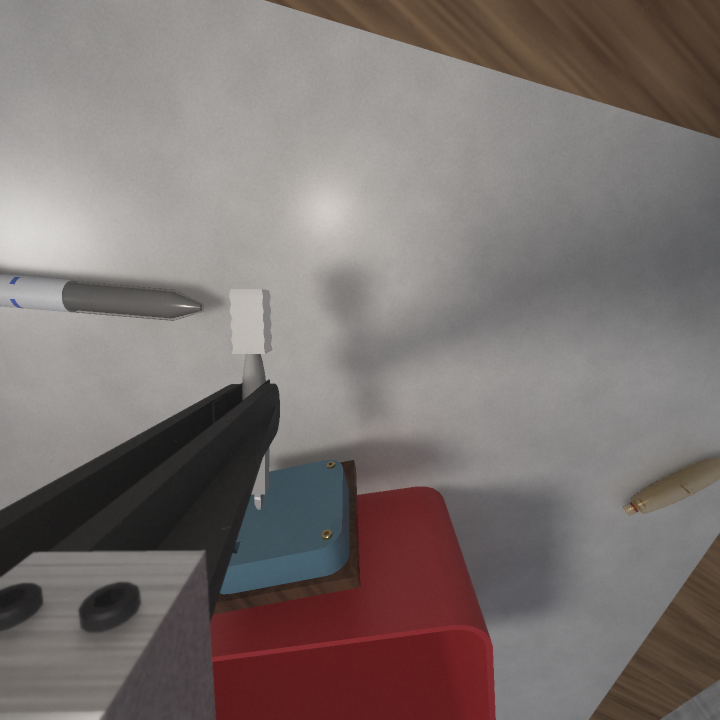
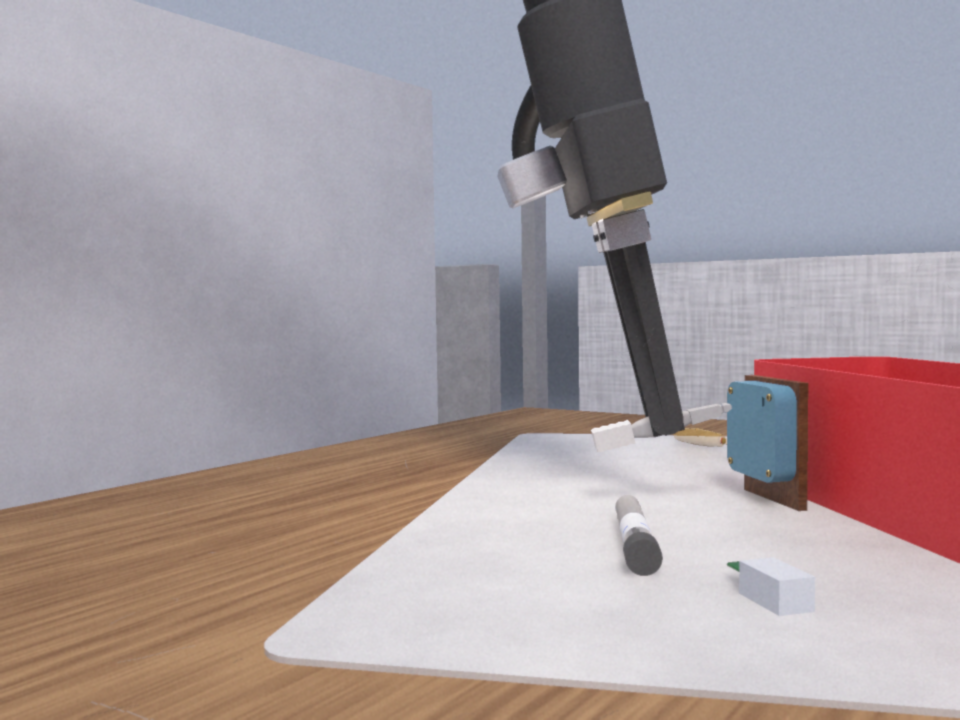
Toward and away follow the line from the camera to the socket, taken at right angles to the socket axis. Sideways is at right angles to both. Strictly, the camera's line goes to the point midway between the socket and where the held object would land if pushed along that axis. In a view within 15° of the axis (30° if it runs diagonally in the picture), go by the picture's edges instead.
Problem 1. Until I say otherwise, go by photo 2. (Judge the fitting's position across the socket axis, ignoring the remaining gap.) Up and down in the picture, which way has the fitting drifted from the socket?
Down
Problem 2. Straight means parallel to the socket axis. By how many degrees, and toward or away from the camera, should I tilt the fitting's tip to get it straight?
14 degrees, away from the camera.
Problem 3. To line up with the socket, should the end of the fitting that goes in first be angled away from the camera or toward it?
away
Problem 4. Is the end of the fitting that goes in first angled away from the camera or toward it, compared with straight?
toward
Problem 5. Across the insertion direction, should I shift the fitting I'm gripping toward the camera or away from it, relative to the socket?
I should shift it toward the camera.
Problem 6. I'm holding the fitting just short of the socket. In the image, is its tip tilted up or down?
Up
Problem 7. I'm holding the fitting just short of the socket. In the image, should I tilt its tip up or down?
Down
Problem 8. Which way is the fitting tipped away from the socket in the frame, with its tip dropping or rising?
rising
